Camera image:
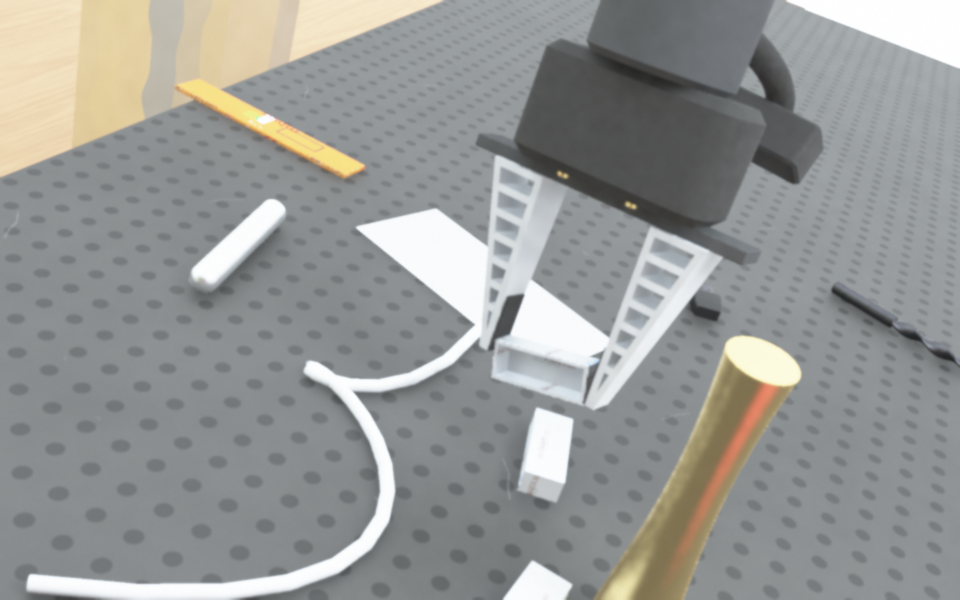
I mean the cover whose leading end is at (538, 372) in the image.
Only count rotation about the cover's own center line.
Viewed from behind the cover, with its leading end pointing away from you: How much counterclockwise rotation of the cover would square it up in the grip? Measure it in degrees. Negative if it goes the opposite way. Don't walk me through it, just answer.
+13
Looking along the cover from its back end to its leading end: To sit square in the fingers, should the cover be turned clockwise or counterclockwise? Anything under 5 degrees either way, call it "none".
Counterclockwise
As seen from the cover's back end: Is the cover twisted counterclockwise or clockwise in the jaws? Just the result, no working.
Clockwise
